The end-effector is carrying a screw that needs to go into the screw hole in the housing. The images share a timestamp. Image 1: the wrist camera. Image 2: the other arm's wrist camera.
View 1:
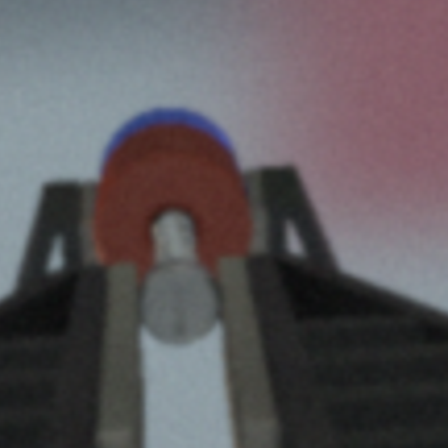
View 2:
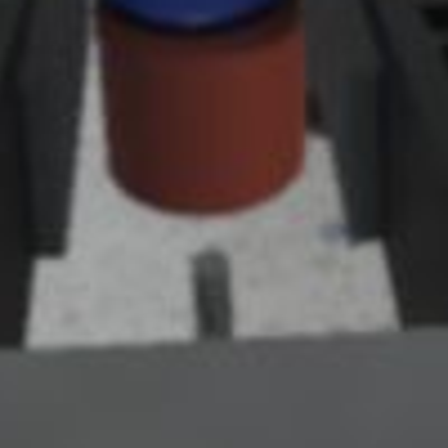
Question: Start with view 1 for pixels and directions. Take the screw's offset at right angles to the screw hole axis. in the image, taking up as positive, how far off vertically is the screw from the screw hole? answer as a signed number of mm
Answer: +3.1 mm

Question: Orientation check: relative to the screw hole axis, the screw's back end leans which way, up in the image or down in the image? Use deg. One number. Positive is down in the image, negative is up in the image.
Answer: 0.0

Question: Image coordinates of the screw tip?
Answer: x=174, y=229

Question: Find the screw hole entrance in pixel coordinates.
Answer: x=173, y=231

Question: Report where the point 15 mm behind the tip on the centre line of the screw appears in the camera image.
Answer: x=177, y=280

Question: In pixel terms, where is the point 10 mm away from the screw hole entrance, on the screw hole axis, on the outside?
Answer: x=174, y=261

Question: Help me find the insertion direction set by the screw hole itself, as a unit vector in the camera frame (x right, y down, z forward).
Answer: [-0.01, -0.22, 0.98]

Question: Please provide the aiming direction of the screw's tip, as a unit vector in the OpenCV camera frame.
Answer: [-0.01, -0.22, 0.98]

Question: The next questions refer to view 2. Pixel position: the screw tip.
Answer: x=210, y=260

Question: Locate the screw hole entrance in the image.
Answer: x=206, y=158

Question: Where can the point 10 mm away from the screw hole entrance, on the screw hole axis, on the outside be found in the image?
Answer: x=212, y=271

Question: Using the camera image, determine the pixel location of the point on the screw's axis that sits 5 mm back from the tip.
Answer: x=213, y=313

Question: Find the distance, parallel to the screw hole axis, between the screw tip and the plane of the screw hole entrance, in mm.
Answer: 11.5 mm

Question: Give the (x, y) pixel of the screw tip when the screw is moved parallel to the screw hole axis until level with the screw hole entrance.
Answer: x=202, y=132

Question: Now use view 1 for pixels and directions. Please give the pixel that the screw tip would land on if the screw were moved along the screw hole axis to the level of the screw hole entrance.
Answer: x=172, y=196
